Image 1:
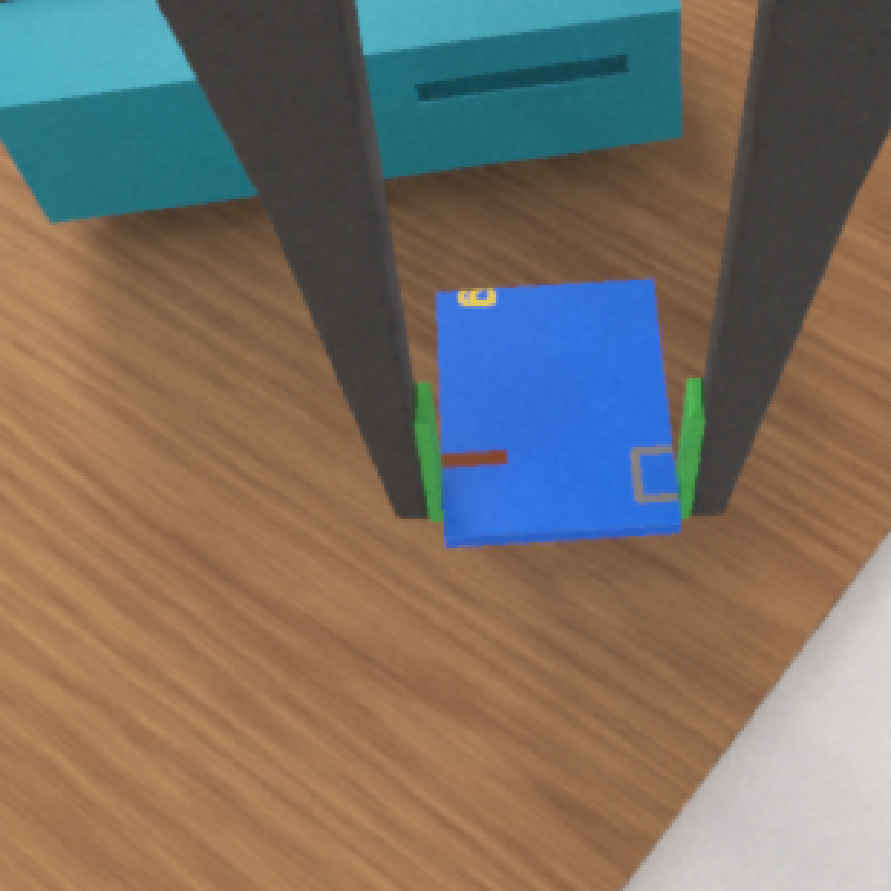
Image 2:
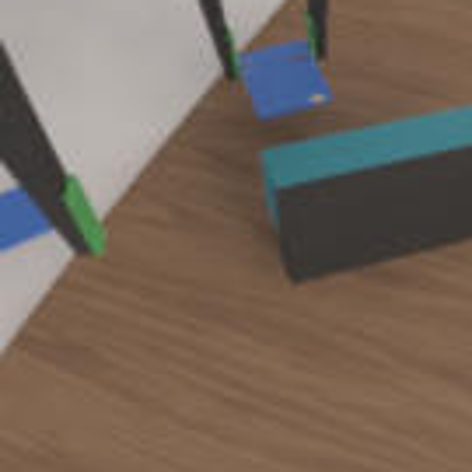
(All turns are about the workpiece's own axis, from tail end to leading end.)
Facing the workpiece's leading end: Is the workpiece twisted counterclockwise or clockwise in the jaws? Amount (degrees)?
0°
